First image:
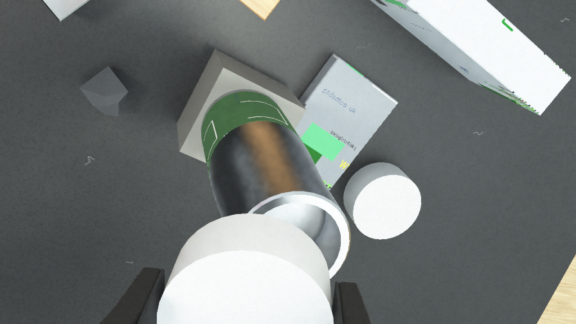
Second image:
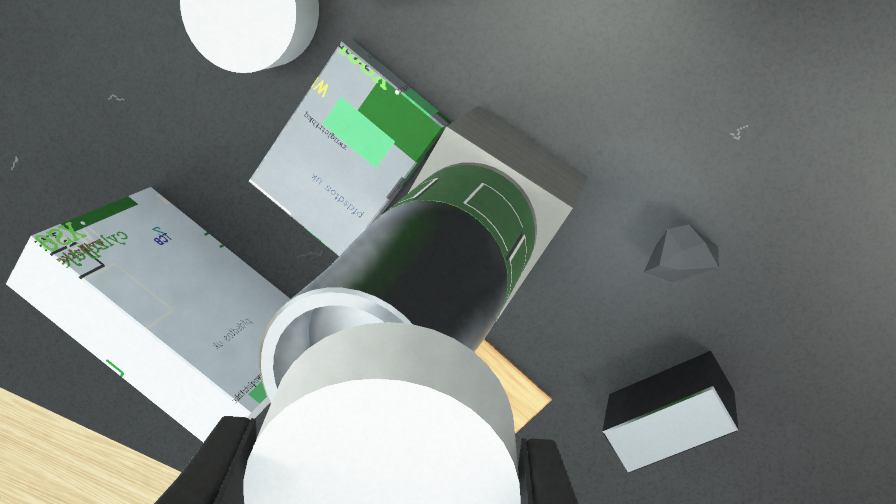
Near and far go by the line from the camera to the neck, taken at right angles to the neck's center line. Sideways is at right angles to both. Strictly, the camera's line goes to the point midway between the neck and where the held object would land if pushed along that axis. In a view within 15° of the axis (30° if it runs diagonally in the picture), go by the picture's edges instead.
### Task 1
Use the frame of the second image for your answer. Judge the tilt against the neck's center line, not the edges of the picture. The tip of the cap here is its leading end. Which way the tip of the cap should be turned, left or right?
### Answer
It should be turned to the right.
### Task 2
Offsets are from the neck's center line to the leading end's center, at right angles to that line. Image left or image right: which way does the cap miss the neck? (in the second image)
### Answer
Image right
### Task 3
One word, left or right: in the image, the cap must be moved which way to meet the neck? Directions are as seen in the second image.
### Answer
left
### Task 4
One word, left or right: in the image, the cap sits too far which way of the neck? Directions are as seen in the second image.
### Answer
right
